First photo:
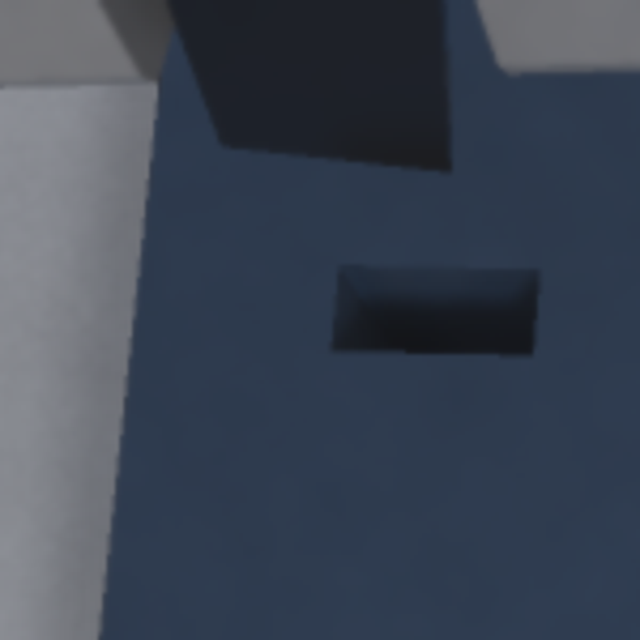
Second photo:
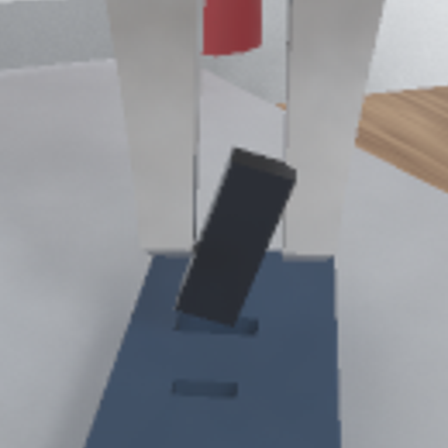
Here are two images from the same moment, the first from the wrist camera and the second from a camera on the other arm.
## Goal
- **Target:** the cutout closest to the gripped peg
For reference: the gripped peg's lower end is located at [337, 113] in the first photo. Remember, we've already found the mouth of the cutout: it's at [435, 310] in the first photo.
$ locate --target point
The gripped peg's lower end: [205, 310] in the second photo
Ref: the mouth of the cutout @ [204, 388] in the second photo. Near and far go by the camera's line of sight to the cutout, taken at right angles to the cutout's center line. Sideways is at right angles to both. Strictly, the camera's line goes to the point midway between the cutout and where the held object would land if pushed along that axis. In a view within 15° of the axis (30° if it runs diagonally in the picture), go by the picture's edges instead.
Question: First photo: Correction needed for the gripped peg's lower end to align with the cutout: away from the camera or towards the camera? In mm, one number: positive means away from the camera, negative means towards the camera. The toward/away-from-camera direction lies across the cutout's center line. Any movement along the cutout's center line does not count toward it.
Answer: -1.6
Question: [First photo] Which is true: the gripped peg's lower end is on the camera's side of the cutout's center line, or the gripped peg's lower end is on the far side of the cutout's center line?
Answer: far side
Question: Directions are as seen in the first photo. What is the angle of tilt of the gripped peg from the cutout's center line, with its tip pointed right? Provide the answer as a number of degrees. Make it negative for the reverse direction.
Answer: -7
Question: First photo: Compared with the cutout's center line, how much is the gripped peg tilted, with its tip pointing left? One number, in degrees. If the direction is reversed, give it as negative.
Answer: 7
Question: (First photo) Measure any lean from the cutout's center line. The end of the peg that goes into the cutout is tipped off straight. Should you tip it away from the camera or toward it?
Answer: toward
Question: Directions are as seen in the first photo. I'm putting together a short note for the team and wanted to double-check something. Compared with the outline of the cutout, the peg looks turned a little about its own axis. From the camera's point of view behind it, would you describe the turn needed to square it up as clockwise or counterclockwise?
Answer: Clockwise
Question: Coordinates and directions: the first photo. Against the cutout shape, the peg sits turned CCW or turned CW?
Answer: CCW
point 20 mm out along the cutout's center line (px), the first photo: [253, 13]
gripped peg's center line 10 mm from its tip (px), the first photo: [315, 7]
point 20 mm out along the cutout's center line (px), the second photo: [206, 263]
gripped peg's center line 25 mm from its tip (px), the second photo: [260, 174]
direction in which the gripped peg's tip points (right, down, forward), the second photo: [-0.29, 0.78, 0.55]
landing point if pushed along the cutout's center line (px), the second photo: [204, 382]
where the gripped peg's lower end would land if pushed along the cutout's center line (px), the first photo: [434, 275]
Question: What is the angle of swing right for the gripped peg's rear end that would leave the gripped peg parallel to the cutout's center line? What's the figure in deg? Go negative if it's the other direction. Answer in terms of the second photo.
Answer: -16
